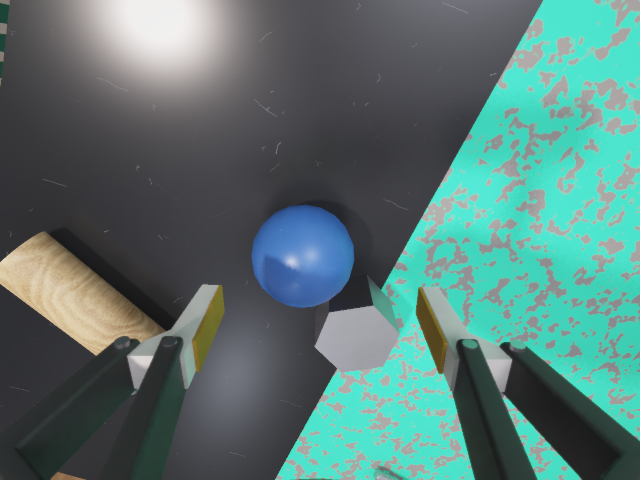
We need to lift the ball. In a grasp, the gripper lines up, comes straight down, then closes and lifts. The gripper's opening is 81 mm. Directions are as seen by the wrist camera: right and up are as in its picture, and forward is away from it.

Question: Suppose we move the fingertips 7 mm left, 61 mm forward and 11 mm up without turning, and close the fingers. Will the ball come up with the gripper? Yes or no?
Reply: Yes

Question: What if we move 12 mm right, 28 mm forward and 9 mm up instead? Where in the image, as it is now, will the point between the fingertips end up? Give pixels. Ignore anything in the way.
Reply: (345, 272)

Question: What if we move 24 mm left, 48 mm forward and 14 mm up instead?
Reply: (275, 260)

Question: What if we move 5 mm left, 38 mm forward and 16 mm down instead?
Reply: (310, 318)

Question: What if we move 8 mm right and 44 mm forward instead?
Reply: (335, 286)
